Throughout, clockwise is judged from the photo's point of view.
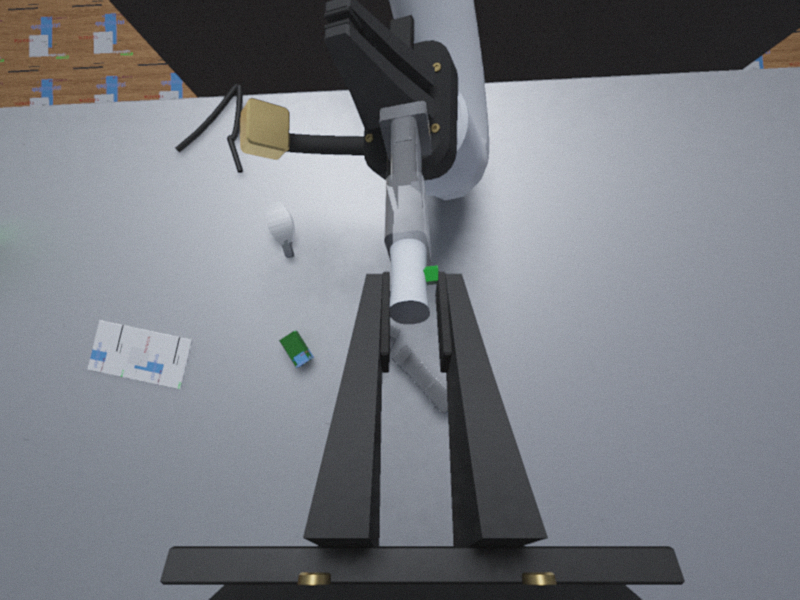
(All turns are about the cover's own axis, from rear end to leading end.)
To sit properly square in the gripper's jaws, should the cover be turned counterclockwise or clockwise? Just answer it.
Clockwise
